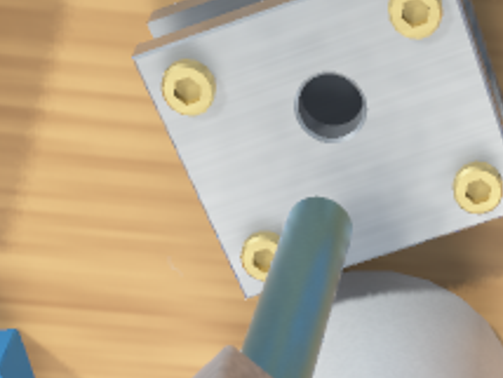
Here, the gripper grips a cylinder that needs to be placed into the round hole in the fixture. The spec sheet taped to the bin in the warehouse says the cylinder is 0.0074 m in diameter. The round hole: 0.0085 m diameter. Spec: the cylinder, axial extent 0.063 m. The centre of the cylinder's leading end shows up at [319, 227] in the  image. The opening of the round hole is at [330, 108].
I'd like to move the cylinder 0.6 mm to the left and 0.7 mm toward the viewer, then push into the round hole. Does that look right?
No. Tilt the cylinder's tail end 5 deg to the right and 3 deg toward the viewer, pivoting on its tip. Then make that move, and push it straight in.
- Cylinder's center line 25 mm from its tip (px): [283, 343]
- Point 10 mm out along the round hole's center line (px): [326, 137]
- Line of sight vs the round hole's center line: 21 deg
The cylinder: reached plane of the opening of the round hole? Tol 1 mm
No
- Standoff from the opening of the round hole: 34.7 mm
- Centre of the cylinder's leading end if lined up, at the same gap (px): [314, 220]
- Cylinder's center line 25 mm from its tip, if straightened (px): [305, 334]
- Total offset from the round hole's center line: 0.9 mm
